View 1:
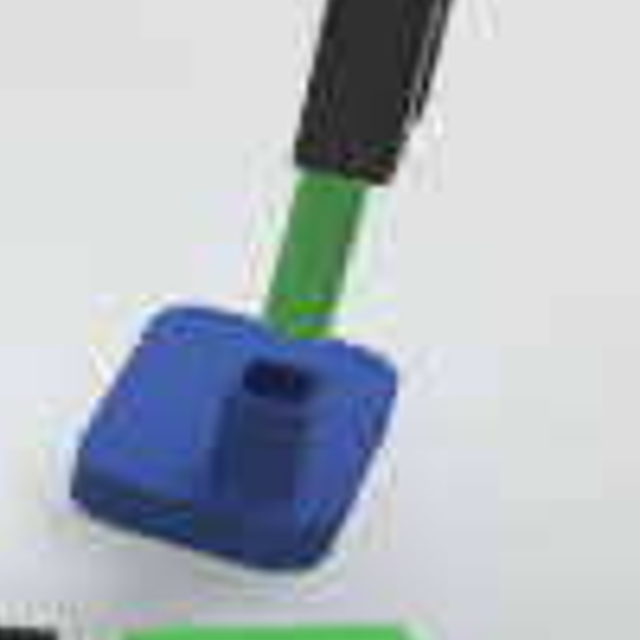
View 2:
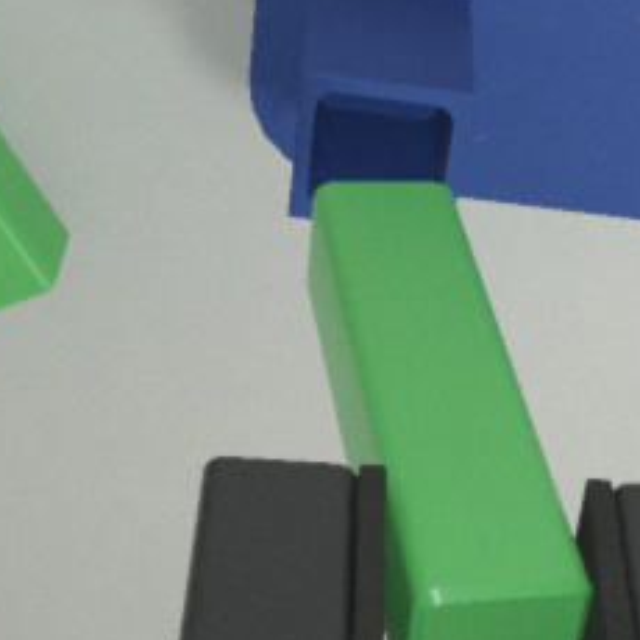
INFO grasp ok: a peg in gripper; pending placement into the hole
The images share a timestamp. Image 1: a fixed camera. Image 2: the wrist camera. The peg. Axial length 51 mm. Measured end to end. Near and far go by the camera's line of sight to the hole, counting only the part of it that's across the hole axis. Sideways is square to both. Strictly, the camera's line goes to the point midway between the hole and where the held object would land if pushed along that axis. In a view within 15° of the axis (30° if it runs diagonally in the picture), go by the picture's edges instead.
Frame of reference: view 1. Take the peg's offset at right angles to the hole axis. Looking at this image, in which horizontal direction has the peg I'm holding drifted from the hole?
To the right.
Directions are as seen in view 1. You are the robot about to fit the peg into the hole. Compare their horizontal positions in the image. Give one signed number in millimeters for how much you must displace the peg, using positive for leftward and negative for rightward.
+0.9 mm
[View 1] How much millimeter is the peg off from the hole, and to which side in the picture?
0.9 mm to the right
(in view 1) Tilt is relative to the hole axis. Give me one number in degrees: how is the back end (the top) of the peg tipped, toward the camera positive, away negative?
-10°
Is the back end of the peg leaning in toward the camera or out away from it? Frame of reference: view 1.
away
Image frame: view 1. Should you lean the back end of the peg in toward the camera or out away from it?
toward
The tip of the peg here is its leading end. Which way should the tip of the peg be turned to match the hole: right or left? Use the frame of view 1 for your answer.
Right
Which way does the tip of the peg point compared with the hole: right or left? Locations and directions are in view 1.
Left
